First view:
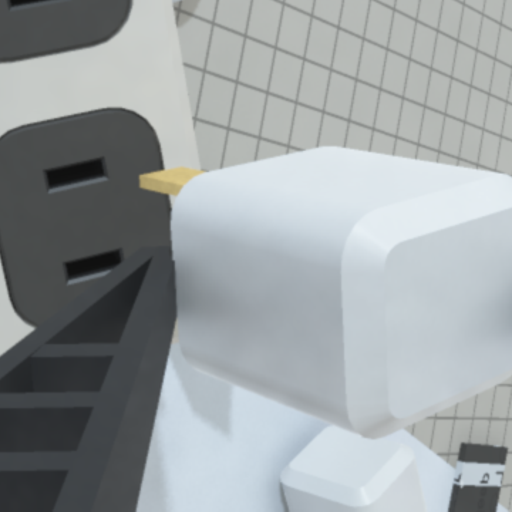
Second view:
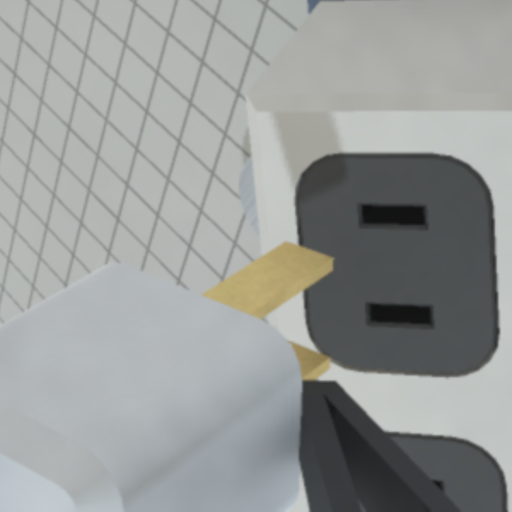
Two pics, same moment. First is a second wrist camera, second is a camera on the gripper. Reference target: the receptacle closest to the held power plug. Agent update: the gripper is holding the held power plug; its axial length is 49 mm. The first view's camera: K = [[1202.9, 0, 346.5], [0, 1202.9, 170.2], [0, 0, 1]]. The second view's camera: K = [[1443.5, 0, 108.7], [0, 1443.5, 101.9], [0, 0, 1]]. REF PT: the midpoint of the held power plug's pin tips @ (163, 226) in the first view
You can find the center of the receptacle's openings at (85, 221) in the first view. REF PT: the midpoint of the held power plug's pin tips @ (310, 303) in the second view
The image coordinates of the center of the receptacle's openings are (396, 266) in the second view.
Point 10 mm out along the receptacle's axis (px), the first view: (100, 243)
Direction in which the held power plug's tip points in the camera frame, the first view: [-0.69, -0.13, 0.71]
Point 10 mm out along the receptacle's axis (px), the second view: (380, 305)
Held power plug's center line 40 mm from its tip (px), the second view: (64, 474)
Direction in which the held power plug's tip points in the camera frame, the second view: [0.67, -0.31, 0.68]
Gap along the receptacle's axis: 0.0100 m
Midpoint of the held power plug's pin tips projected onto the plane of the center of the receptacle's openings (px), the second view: (328, 265)
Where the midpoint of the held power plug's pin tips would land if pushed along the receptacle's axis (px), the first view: (145, 205)
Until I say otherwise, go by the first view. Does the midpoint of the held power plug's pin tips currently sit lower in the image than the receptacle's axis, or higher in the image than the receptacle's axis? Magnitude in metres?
Higher, 0.0013 m
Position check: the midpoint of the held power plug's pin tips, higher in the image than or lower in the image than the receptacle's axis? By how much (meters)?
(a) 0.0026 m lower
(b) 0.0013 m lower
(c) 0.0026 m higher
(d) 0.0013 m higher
d
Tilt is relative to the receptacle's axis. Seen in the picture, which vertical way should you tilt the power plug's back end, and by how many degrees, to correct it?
Down, 3°
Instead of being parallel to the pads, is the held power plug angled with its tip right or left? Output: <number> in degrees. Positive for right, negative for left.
-42
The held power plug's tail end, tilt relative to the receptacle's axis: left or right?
Right
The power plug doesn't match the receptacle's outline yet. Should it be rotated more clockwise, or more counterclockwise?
It should be rotated more counterclockwise.
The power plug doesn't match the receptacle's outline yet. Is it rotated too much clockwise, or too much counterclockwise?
It's rotated too much clockwise.
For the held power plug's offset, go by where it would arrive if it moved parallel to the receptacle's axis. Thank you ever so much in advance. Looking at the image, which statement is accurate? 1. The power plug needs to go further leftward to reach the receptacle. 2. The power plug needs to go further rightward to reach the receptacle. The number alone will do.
1
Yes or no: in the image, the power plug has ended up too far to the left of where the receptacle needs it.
No
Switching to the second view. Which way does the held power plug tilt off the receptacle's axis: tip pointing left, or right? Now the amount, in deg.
Right, 20 deg
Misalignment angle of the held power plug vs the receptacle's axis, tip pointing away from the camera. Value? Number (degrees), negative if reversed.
-10
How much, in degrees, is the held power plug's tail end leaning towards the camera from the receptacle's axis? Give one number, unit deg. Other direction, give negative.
-10
